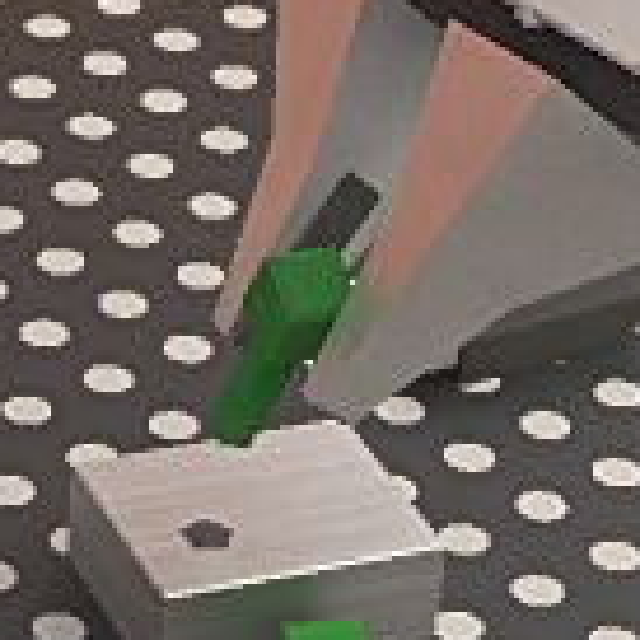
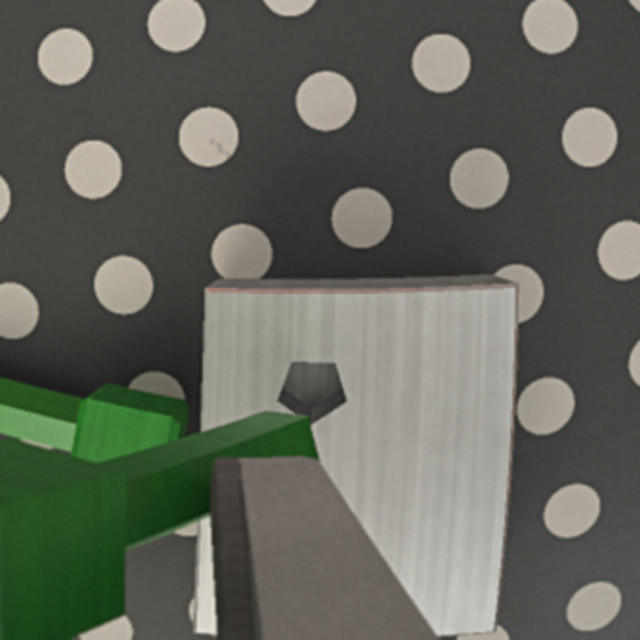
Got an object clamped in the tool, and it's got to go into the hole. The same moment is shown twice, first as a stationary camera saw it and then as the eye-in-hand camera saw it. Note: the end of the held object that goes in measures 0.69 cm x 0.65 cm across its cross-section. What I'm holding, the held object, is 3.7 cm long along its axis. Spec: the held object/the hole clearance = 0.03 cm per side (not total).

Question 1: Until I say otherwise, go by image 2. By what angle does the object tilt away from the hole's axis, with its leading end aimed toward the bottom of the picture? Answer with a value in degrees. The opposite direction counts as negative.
0

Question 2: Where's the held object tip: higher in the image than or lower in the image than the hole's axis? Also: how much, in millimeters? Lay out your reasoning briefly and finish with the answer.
Leading end at (286, 444), hole at (312, 390)
Gap along the axis ≈ 18.1 mm
Pushed straight in, it lands at (292, 402)
Its miss has a component of 11.3 px toward the bottom of the picture
Scale that way ≈ 8.88 px/mm
Offset = 11.3 / 8.88 = 1.3 mm
Final answer: 1.3 mm lower

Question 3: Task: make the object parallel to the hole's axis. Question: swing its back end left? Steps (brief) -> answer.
Leading end at (286, 444)
30 mm back along its center line: (25, 537)
If it were straight, that would be at (265, 576)
The difference has a component of 254.2 px left
At about 17.31 px/mm, that's 254.2 / 17.31 = 14.7 mm
Its back end leans asin(14.7 / 30) = 29° that way, so its leading end points right
Final answer: No

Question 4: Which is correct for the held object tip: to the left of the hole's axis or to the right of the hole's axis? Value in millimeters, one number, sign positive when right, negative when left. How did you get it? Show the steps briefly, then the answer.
Leading end at (286, 444), hole at (312, 390)
Gap along the axis ≈ 18.1 mm
Pushed straight in, it lands at (292, 402)
Its miss has a component of 20.4 px left
Scale that way ≈ 9.46 px/mm
Offset = 20.4 / 9.46 = 2.2 mm
Final answer: -2.2

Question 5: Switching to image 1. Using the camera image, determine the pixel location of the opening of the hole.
(207, 534)

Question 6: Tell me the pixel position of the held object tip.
(233, 428)

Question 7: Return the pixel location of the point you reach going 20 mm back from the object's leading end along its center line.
(276, 352)

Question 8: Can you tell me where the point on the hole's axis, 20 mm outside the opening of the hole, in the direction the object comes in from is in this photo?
(218, 409)

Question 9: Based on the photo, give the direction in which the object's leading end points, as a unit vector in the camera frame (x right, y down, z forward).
[-0.25, 0.36, 0.90]

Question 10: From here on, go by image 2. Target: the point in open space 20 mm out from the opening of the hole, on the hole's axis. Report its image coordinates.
(311, 435)

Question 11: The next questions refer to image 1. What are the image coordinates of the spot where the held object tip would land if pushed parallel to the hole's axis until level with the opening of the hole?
(222, 541)

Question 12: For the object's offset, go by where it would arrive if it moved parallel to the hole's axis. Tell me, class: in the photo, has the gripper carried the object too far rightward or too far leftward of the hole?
It has carried it too far rightward.
